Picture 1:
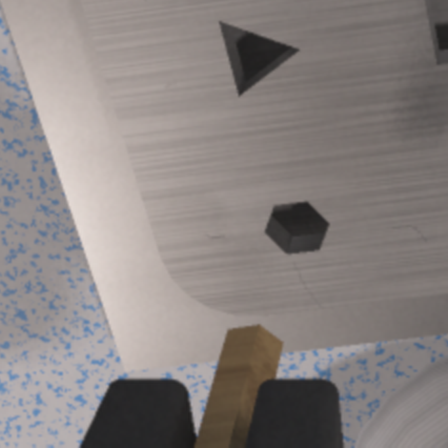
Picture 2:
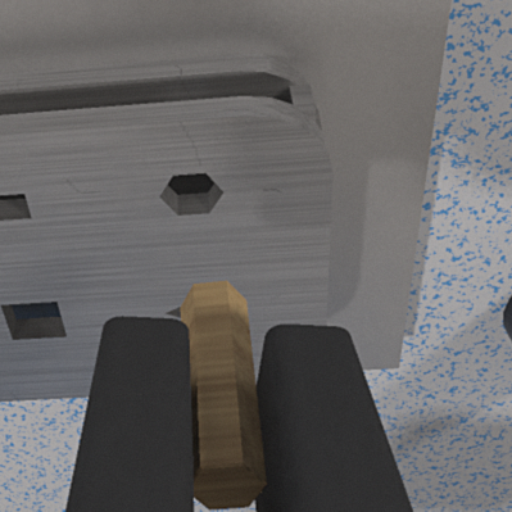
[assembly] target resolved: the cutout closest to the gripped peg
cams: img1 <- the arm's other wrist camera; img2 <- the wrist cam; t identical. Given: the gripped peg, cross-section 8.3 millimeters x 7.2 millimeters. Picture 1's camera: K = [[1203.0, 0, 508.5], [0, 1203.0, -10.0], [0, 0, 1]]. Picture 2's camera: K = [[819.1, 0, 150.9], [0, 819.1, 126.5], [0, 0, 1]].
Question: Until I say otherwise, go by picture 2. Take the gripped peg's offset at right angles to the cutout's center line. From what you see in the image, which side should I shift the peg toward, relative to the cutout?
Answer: The left
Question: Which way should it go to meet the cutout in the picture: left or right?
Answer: Left
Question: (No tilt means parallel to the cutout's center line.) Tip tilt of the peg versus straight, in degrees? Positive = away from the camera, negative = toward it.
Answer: +6.8°
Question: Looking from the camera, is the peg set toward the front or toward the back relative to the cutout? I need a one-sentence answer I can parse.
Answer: It is set toward the front.
